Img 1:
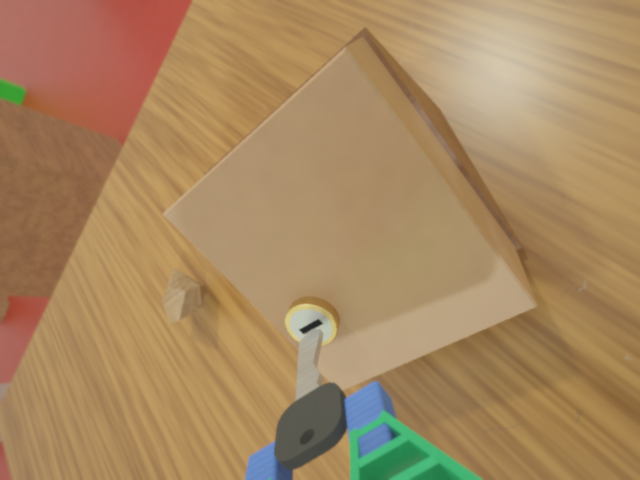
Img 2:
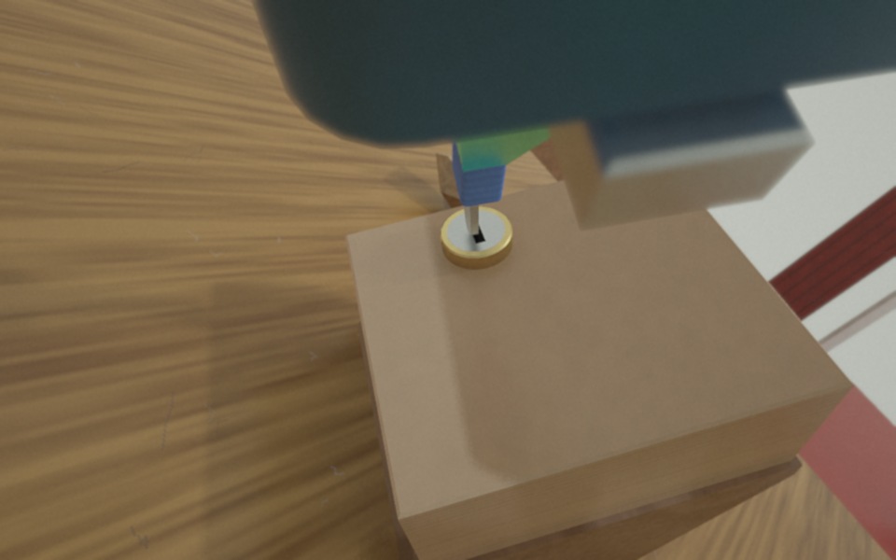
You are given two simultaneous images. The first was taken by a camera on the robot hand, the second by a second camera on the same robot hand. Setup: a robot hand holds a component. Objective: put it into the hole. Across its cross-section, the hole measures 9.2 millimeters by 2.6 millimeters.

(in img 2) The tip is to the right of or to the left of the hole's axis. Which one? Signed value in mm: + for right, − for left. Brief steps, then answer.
Tip at (470, 225), hole at (475, 230)
Gap along the axis ≈ 1.9 mm
Pushed straight in, it lands at (471, 231)
Its miss has a component of 4.8 px left
Scale that way ≈ 3.99 px/mm
Offset = 4.8 / 3.99 = 1.2 mm
Final answer: -1.2

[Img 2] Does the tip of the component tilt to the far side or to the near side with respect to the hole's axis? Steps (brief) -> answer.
If it were straight, the component would be seen about 46° from end-on
It's seen about 29° from end-on
Its back end leans 46 - 29 = 17° to the near side, so its tip points to the far side
Final answer: Far side

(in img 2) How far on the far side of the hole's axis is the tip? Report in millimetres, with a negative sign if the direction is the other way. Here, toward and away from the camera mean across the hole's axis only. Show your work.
Img 2: tip at (470, 225), hole at (475, 230)
Img 1: tip at (311, 333), hole at (310, 326)
Let g be the gap along the axis, d the offset away from img 2's camera, and s the offset to the right in img 2
s ≈ -1.2 mm
In img 2 it looks 1.3 mm out along the axis: 0.71 g + 0.7 d = 1.3
In img 1 it looks 0.9 mm across the axis (right is positive): -0.72 d - 0.7 s = 0.9
Solving: g = 1.9 mm, d = -0.1 mm
Final answer: -0.1
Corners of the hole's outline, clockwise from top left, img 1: (298, 329), (318, 318), (323, 323), (303, 334)
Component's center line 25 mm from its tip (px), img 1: (311, 378)
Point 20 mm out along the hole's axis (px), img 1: (295, 371)
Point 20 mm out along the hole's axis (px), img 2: (469, 167)
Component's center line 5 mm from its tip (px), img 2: (471, 215)
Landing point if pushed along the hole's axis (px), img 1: (312, 329)
